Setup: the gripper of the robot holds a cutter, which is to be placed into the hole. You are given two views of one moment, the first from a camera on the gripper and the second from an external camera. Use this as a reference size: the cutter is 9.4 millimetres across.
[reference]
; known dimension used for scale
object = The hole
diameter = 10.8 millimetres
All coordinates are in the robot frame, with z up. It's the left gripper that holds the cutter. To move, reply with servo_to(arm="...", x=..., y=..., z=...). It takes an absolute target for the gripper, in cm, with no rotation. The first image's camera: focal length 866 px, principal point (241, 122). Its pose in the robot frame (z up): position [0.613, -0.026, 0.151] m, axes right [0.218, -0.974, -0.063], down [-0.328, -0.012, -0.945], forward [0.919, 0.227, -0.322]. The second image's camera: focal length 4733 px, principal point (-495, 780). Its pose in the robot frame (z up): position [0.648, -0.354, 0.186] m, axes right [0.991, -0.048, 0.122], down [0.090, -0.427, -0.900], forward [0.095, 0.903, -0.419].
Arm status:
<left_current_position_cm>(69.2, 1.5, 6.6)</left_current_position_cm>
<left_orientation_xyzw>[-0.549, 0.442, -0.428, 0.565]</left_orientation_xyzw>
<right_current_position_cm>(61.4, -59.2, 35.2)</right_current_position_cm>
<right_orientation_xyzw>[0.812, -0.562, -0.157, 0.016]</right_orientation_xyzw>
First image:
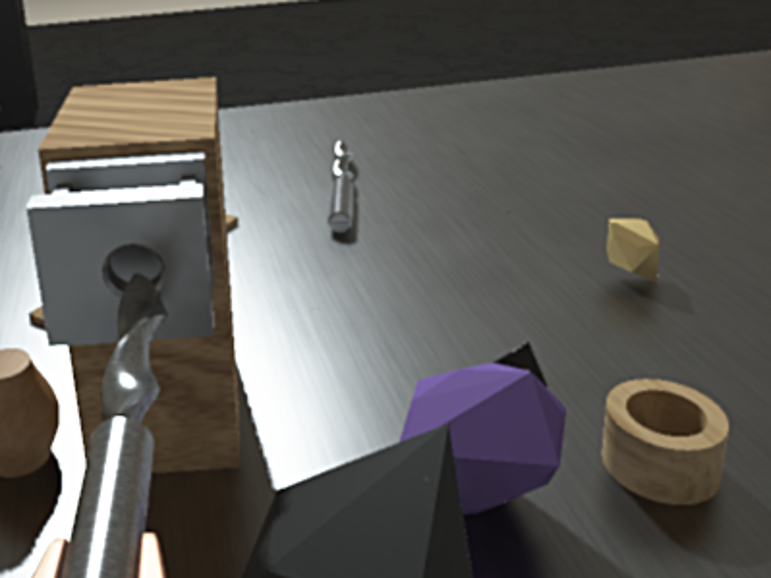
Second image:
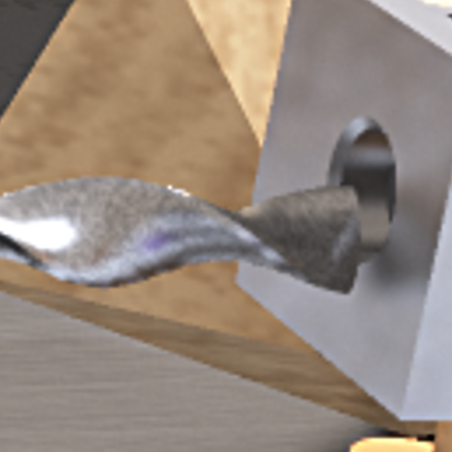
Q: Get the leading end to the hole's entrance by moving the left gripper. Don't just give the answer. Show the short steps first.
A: Now at (69.2, 1.5, 6.6)
Move by (0.1, 0.2, 0.4)
x: 69.2 + 0.1 = 69.3
y: 1.5 + 0.2 = 1.7
z: 6.6 + 0.4 = 7.0
Final answer: servo_to(arm="left", x=69.3, y=1.7, z=7.0)
